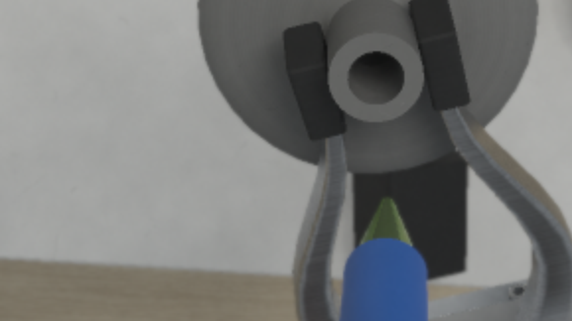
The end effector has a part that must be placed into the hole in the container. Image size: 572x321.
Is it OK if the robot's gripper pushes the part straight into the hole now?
No. Tilt the part's tail end 4° right, pivoting on its tip. Move the part 2 mm farther from the camera. Then slide it straight in.
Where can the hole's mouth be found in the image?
(376, 78)
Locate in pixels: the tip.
(387, 203)
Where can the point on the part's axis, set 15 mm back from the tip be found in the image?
(385, 259)
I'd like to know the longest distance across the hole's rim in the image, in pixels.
57
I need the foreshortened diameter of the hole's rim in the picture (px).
53
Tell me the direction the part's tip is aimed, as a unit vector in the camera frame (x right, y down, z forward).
[0.00, -0.51, 0.86]
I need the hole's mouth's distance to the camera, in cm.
21.6 cm
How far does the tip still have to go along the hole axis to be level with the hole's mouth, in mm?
48 mm
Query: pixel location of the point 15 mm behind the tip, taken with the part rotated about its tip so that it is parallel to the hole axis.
(393, 259)
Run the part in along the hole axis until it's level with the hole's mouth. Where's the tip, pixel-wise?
(372, 68)
